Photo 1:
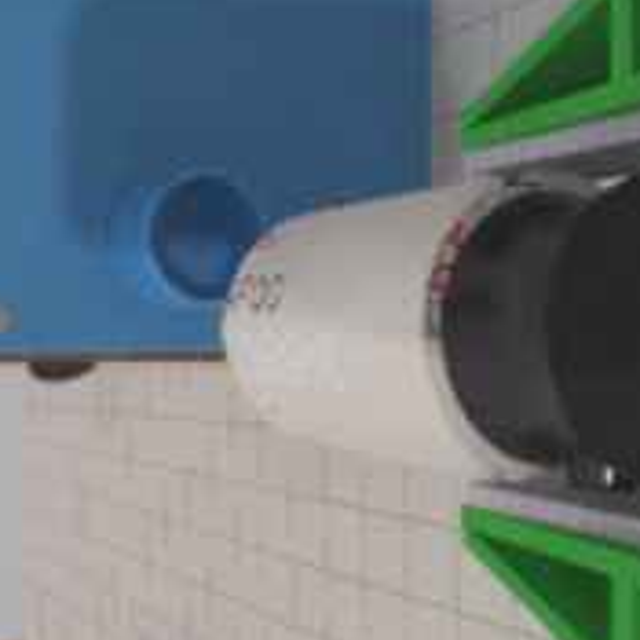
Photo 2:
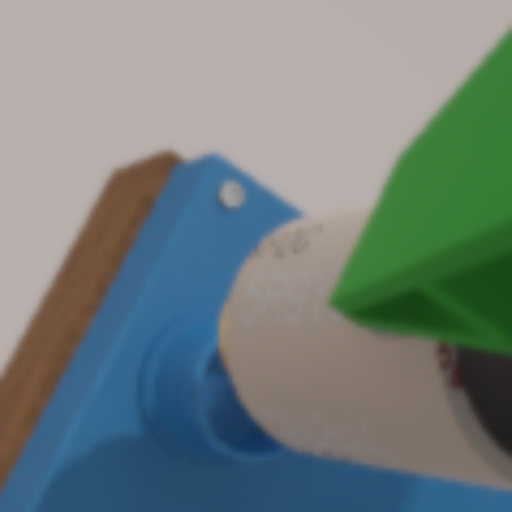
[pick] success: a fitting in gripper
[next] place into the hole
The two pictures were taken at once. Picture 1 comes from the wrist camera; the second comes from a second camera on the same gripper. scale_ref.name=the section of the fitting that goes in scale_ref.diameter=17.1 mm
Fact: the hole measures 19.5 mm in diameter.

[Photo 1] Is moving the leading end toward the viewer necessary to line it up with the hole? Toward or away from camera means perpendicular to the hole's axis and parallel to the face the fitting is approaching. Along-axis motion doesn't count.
no
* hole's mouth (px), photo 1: (209, 237)
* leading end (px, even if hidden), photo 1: (276, 327)
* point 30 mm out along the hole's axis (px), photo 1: (306, 220)
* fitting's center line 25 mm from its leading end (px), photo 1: (383, 327)
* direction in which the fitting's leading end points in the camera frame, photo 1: [-0.39, 0.02, 0.92]
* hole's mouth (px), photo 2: (259, 391)
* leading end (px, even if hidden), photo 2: (276, 335)
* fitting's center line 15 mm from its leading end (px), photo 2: (339, 334)
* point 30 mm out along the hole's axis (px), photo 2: (371, 401)
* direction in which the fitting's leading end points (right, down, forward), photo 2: [-0.39, 0.02, 0.92]
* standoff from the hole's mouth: 25.2 mm
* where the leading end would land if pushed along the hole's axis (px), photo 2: (192, 335)
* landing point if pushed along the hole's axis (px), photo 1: (198, 326)
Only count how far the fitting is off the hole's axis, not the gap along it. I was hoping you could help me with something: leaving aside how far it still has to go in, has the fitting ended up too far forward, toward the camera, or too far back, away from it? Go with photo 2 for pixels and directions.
forward
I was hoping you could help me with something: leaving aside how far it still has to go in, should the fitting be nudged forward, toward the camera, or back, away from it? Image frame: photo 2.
back
